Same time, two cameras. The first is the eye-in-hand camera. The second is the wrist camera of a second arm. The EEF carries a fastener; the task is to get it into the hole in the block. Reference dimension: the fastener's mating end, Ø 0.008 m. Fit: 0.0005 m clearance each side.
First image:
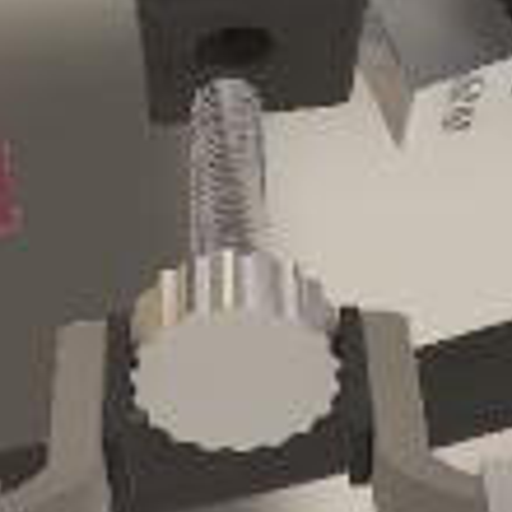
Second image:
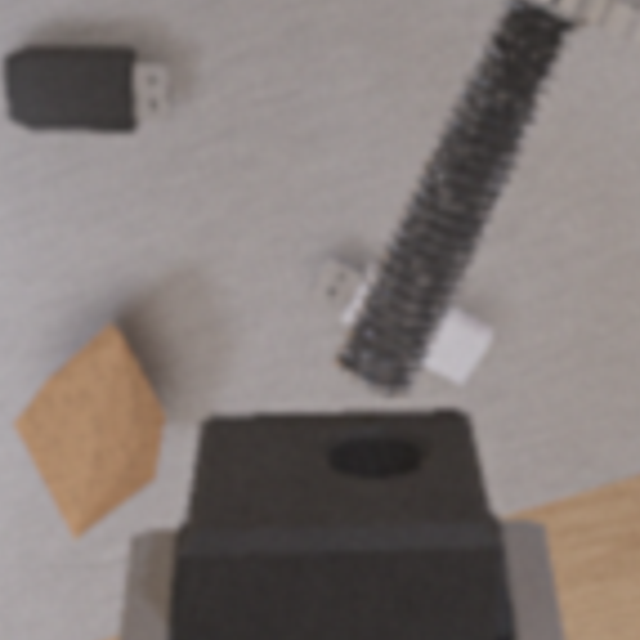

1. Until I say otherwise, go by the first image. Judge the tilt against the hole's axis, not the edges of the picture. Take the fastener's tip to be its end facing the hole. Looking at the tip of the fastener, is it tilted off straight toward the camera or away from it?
Away

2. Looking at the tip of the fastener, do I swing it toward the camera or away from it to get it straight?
Toward

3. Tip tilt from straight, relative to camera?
26° away from the camera.

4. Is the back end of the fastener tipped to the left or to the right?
left

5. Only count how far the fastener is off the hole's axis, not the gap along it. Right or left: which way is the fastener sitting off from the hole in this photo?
left
